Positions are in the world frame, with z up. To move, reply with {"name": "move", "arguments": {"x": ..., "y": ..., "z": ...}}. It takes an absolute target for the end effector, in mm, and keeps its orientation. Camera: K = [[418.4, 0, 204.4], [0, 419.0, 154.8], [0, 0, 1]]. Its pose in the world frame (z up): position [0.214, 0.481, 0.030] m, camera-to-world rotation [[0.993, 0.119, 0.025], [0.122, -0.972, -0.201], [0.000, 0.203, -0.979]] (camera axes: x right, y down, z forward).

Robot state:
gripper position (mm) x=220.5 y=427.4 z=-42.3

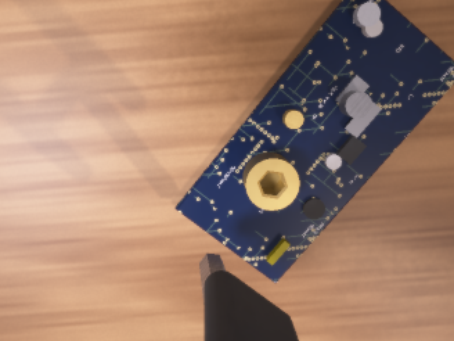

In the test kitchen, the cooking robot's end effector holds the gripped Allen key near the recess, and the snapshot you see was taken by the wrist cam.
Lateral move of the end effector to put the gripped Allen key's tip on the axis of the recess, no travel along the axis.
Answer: {"name": "move", "arguments": {"x": 235.6, "y": 449.1, "z": -42.3}}
